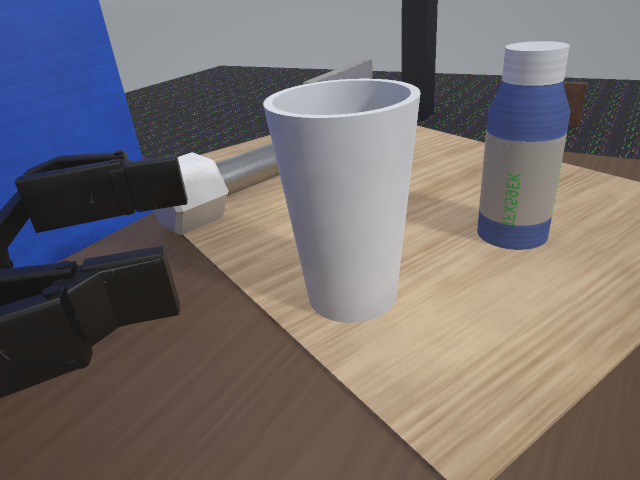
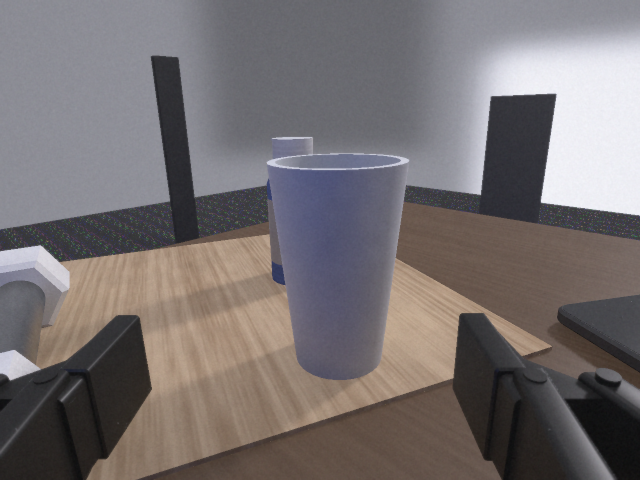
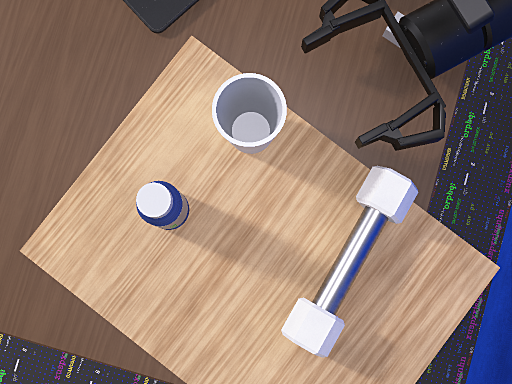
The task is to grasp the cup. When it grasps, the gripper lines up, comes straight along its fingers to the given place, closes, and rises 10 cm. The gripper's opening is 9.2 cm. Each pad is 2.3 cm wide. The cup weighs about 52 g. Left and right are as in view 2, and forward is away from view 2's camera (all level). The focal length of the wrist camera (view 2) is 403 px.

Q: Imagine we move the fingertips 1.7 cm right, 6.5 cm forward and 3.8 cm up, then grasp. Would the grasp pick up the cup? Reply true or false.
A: true

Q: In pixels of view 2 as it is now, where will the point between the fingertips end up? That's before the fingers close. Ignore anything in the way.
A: (343, 188)

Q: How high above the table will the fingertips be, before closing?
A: 8.7 cm
